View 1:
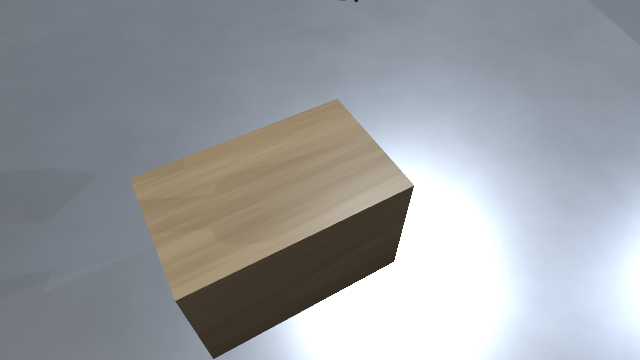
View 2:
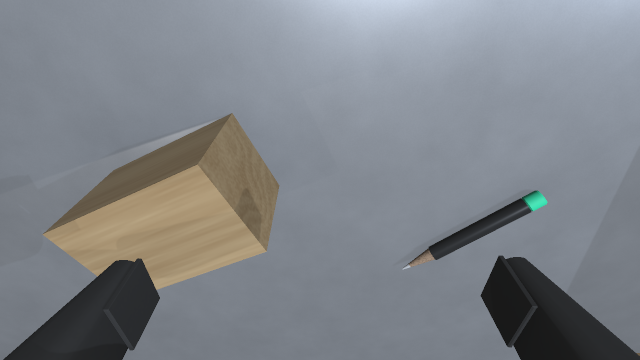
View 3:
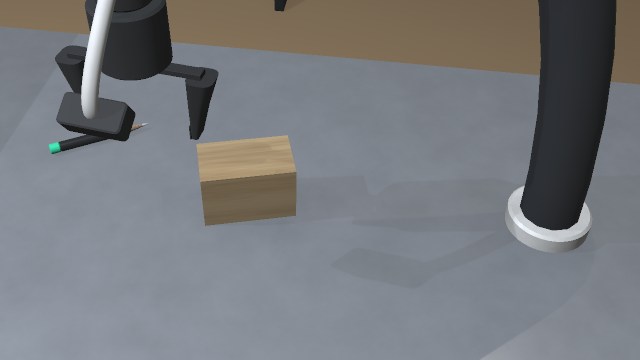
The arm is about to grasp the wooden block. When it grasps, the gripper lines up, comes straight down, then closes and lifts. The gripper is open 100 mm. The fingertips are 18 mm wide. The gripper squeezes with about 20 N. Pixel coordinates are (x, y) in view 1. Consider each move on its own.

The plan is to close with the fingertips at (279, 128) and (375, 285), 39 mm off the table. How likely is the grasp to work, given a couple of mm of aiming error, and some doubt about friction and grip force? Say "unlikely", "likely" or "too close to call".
likely

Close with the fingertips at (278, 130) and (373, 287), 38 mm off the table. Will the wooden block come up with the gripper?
Yes.

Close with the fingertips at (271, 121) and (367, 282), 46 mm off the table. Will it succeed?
Yes

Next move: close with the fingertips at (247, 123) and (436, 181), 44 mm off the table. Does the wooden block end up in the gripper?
No

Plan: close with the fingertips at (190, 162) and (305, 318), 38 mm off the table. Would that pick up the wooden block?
Yes

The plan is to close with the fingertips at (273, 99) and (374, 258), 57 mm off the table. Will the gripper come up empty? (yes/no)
no
